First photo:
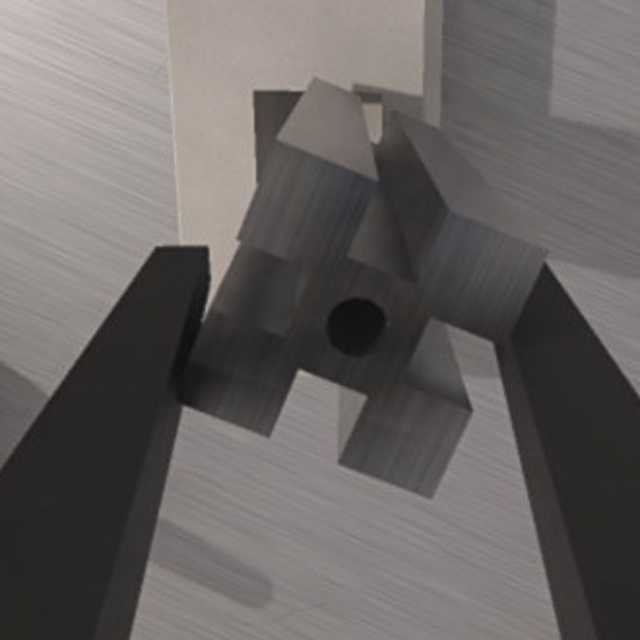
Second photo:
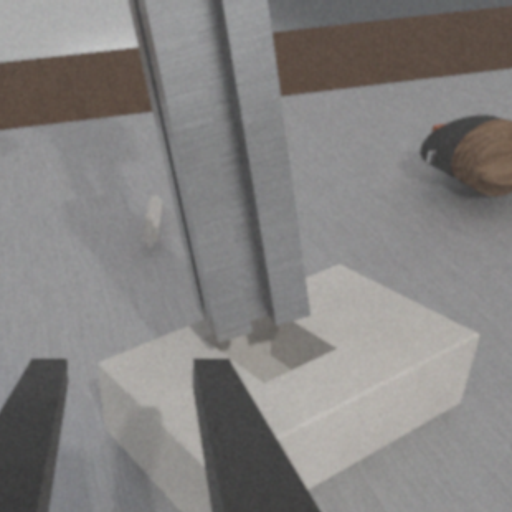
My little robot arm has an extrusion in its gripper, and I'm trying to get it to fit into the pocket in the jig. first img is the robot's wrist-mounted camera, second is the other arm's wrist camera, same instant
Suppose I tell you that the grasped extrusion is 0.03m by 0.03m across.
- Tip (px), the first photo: (350,164)
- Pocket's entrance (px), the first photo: (317,156)
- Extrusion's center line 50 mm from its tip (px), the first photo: (352,203)
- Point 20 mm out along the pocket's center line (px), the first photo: (296,176)
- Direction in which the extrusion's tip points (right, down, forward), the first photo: [0.00, -0.23, 0.97]
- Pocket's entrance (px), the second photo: (268,343)
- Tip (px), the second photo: (250,311)
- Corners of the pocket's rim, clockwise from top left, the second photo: (203,338), (273,308), (337,348), (263,383)
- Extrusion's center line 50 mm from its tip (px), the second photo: (222,161)
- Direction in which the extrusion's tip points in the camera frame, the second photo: [0.25, 0.85, 0.47]
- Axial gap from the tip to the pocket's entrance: 8 mm
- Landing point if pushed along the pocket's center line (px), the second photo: (249,330)
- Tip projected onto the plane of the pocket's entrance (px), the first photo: (357,157)
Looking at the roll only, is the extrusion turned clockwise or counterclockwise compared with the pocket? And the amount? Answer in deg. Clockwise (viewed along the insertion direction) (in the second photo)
Clockwise, 22 degrees
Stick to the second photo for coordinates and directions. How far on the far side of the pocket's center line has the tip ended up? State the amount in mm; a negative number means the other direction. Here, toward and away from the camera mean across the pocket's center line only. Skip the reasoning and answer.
7
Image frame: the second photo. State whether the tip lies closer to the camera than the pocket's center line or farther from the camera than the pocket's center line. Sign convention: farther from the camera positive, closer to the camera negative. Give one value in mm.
7
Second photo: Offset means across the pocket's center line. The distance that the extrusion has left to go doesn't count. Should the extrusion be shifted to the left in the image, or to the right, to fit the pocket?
It should be shifted to the right.
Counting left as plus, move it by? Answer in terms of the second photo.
-6 mm
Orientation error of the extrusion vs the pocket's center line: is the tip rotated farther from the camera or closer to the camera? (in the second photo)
Closer
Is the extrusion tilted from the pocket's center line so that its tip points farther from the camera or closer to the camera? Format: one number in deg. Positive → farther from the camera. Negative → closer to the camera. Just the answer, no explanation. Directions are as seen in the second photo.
-6
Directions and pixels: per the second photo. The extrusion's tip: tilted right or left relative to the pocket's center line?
Right
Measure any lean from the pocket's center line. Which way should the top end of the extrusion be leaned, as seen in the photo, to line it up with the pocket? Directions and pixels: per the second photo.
Right
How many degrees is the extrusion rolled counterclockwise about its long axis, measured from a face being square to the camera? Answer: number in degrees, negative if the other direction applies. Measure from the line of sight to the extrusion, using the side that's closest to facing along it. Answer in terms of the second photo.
12
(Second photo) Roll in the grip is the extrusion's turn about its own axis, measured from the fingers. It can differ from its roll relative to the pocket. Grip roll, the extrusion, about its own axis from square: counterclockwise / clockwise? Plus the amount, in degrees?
Clockwise, 22 degrees
